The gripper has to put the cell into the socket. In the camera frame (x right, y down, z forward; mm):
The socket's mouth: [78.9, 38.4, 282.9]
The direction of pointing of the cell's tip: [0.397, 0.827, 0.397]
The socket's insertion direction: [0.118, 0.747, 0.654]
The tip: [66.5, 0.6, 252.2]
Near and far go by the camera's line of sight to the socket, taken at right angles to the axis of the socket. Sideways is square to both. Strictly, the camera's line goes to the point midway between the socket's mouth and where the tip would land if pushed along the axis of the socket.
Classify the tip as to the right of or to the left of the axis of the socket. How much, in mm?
Left, 6.8 mm
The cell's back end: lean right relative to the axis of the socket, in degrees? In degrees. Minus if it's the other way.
-20
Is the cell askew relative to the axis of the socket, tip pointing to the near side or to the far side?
Near side
